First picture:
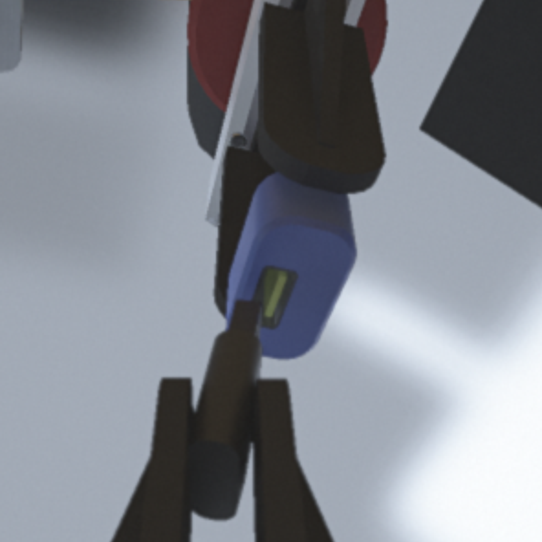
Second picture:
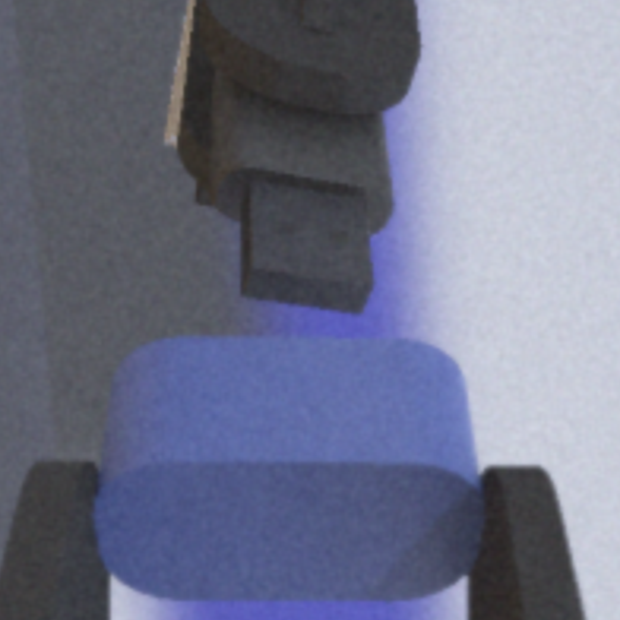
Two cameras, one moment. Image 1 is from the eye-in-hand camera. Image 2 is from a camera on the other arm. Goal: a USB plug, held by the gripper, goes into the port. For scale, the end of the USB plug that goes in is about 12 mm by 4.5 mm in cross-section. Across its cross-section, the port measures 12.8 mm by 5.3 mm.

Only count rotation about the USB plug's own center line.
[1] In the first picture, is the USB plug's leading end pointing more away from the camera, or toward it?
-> Away

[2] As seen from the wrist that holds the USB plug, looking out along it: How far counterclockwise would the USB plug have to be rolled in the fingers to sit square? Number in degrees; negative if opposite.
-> +0.3

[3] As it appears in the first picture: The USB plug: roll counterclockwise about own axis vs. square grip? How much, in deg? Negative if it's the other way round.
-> -0.3
